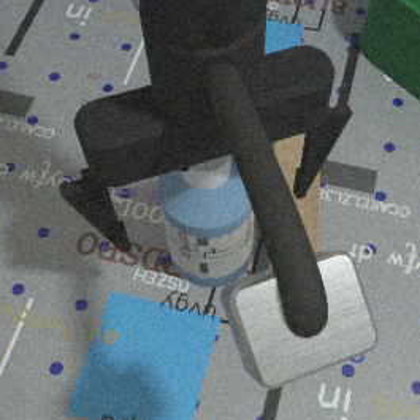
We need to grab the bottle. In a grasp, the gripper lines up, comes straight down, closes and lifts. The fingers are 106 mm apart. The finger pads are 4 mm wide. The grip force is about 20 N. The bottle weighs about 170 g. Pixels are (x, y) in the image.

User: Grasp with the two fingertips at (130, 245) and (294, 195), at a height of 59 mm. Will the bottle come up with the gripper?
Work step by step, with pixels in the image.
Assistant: Way in: clear.
The fingers overlap it by 58 mm from their tips.
Width at the pads: 54 mm
Once gripped, the pads press on it about 15° from head-on.
Weight: about 170 g
Center of mass: (208, 214), 11 mm horizontally from the middle of where it's gripped
The pads can hold that.
Answer: Yes.
